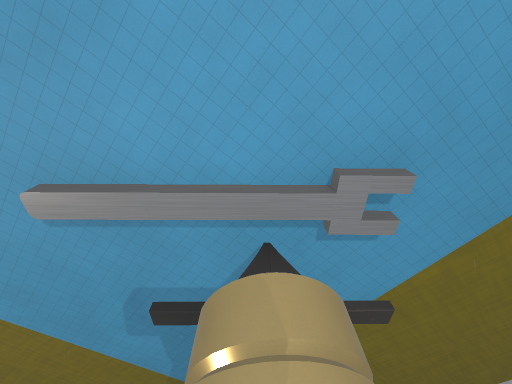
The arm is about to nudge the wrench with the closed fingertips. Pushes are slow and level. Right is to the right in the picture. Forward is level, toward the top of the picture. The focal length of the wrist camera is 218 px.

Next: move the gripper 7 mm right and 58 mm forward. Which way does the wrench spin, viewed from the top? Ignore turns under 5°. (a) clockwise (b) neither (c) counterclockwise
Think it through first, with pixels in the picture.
The push goes from (266, 246) to (280, 172).
In the picture, it goes mostly up.
The center of mass is at (235, 202).
The push's line passes right of the center of mass.
Pushing up, right of the center of mass, turns it counterclockwise.
Answer: c

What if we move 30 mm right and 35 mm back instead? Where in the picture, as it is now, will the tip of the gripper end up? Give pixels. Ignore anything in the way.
(303, 279)
